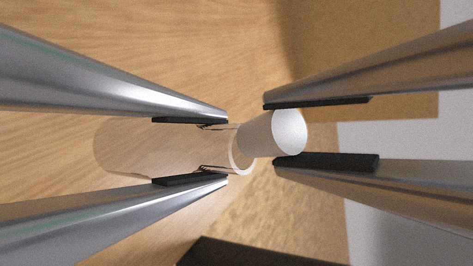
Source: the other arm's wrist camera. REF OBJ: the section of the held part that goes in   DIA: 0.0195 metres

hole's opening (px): (244, 149)
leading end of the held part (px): (251, 139)
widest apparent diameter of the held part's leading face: 37 px
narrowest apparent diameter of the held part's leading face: 28 px
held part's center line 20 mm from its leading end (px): (282, 131)
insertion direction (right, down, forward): [-0.80, 0.01, 0.60]
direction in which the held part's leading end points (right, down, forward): [-0.59, 0.18, 0.78]
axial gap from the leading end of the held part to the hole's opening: 5 mm
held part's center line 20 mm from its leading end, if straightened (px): (290, 139)
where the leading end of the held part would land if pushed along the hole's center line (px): (243, 139)

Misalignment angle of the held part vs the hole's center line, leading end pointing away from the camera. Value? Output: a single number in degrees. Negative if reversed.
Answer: 16

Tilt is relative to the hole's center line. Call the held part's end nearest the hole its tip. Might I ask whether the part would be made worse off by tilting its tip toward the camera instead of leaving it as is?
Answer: No
